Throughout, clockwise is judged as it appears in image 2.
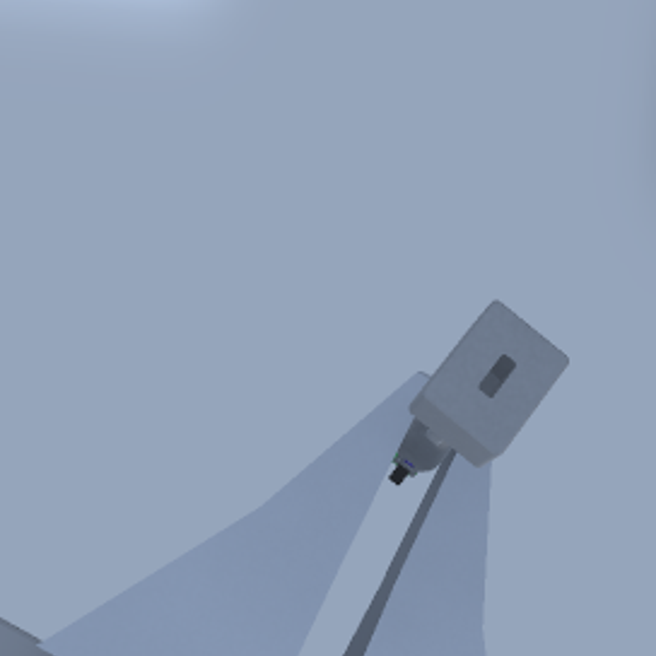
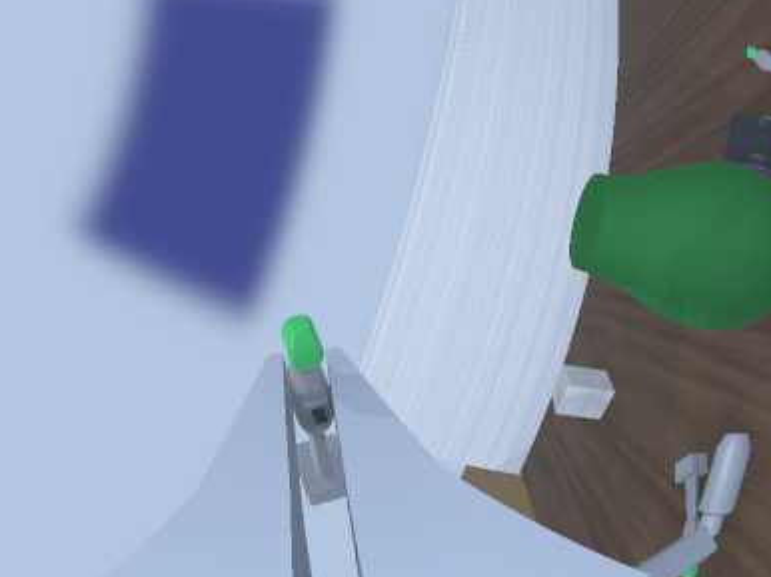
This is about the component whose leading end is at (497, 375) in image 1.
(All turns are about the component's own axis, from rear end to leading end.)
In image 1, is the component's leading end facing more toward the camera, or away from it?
Toward

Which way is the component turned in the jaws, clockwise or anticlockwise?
Anticlockwise
